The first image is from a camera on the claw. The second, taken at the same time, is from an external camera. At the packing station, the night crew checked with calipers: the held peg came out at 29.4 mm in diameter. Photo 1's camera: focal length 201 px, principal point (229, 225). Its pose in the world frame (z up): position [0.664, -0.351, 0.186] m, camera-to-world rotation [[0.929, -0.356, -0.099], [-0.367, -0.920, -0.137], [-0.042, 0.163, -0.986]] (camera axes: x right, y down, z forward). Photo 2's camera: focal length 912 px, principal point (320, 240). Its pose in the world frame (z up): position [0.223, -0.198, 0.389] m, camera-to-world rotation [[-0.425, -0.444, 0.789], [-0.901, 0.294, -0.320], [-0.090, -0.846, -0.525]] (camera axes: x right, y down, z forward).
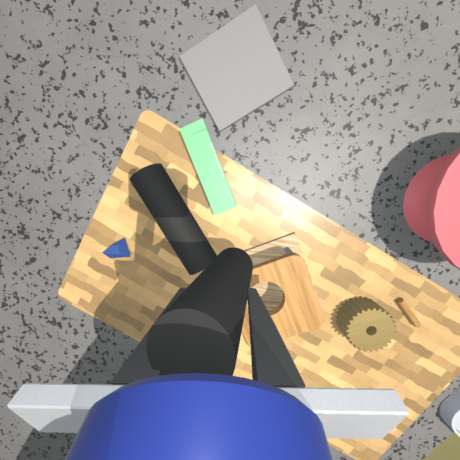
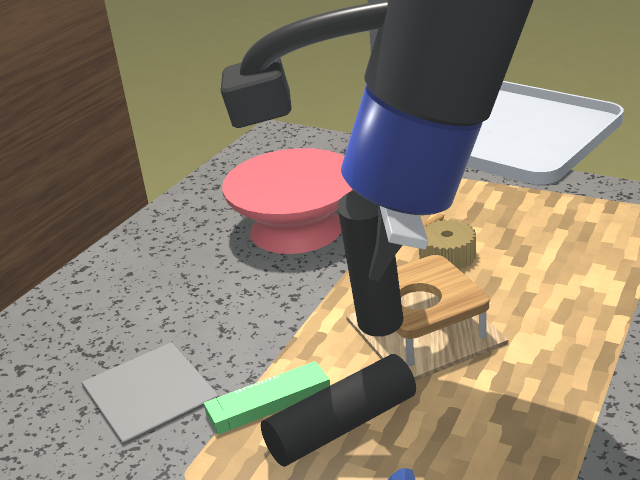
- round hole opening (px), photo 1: (266, 299)
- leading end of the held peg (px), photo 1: (233, 266)
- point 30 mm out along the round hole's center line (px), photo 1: (272, 322)
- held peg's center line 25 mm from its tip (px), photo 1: (228, 277)
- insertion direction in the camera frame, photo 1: [0.04, -0.16, 0.99]
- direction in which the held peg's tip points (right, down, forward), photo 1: [0.17, -0.09, 0.98]
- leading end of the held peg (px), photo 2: (380, 319)
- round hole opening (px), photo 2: (419, 296)
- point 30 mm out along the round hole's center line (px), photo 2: (417, 258)
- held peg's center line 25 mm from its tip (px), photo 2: (376, 291)
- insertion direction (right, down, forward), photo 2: [0.09, 0.85, 0.53]
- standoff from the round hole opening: 3.8 mm
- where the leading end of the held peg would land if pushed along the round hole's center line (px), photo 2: (380, 324)
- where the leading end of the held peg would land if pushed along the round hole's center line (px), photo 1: (233, 264)

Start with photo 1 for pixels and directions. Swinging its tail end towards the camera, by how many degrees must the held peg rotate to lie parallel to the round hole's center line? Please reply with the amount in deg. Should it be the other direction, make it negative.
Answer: -5

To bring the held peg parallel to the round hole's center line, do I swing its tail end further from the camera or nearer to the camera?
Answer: further

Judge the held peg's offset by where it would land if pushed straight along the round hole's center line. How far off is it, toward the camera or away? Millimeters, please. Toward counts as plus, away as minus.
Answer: +32.2 mm

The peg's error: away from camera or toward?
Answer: Toward the camera.

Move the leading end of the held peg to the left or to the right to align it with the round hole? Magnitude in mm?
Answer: 21.9 mm right

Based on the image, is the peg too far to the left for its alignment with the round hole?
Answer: Yes

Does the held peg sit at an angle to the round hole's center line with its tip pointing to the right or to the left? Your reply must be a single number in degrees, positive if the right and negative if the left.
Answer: +7

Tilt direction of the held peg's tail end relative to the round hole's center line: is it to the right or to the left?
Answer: left

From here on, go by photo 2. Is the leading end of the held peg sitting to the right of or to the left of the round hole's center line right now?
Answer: left

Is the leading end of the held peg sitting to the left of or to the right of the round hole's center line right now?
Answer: left
